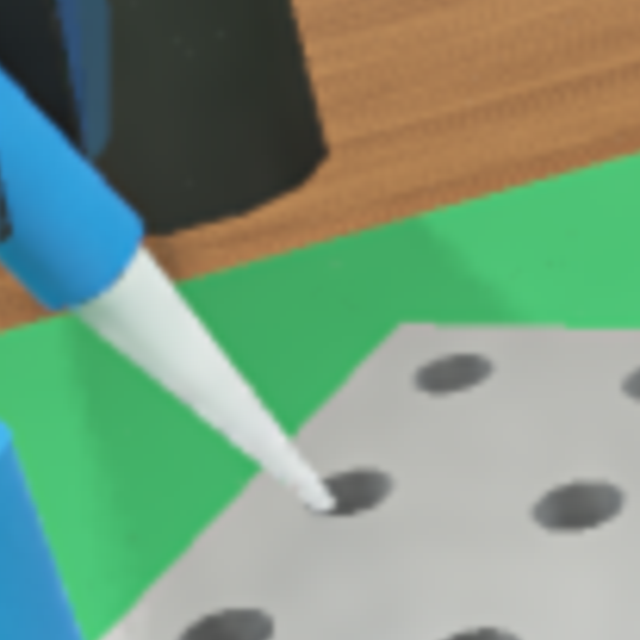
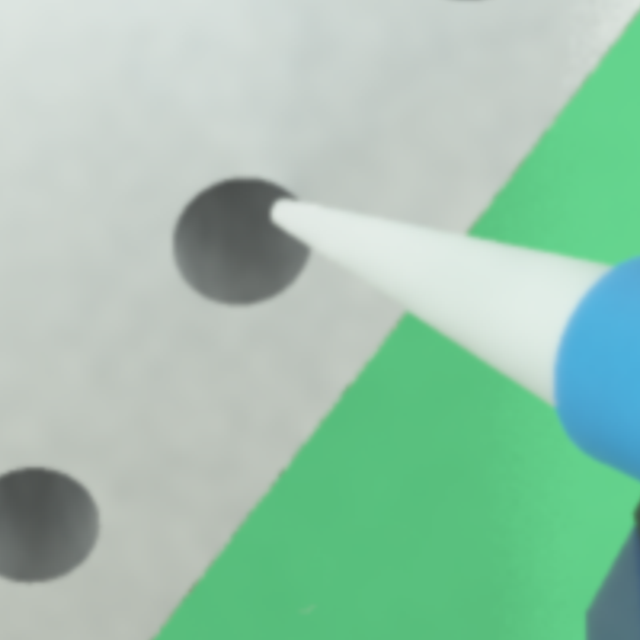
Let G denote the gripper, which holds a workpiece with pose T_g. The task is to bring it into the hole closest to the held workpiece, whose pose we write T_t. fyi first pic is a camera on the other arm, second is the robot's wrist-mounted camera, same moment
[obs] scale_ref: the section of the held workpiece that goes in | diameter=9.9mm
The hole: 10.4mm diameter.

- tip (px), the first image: x=325, y=505
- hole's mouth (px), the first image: x=349, y=492
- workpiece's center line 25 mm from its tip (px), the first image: x=187, y=361
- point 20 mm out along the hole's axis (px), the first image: x=308, y=336
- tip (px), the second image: x=283, y=212
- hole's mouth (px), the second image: x=242, y=242
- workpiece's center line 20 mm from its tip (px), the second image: x=439, y=277
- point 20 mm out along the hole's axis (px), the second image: x=277, y=367
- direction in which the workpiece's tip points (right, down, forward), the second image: [-0.47, -0.22, 0.85]
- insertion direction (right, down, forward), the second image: [-0.09, -0.41, 0.91]
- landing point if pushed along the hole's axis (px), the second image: x=282, y=209
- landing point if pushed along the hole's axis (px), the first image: x=326, y=509

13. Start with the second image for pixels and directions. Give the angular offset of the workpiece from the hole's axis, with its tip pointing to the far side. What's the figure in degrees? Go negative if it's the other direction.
2

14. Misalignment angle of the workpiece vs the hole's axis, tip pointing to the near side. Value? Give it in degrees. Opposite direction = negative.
-2

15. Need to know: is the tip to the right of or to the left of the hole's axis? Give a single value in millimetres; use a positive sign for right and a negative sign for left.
3.5

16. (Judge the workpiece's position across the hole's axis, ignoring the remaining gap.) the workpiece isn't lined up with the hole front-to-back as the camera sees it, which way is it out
forward, toward the camera

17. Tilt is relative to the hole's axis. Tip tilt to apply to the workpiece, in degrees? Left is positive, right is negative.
-25°

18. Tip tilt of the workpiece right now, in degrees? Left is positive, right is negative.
+25°
